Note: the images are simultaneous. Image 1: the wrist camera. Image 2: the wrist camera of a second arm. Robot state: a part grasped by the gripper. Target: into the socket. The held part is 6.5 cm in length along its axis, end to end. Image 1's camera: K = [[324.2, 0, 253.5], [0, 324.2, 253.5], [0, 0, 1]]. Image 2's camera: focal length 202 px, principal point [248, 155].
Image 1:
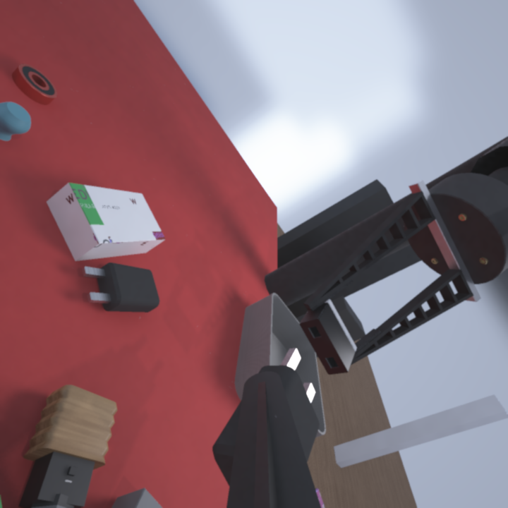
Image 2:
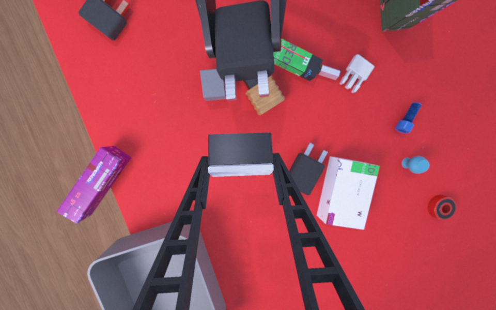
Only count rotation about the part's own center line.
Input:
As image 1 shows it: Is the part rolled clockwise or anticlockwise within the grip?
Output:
anticlockwise
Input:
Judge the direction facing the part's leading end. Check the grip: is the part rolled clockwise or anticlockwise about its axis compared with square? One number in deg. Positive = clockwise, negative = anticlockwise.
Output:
+6
